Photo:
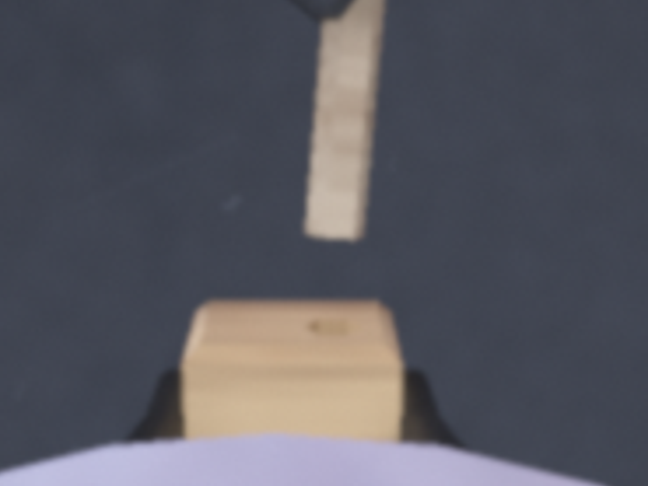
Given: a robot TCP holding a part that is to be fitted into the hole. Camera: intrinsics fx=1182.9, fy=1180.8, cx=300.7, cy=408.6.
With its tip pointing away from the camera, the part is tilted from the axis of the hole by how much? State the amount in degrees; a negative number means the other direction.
-10.5

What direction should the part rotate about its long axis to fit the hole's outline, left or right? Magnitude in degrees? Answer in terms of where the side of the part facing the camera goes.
Unclear from this view: somewhere between 25.0° left and 3.0° right. A closer look or another angle would help.

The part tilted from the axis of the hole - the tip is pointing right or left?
Left

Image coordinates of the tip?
[334, 235]

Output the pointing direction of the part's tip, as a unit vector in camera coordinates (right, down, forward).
[-0.08, 0.98, 0.20]

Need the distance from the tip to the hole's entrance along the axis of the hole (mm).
12.6 mm

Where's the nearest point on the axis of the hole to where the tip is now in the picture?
[334, 235]

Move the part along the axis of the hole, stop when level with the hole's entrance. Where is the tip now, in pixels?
[333, 327]
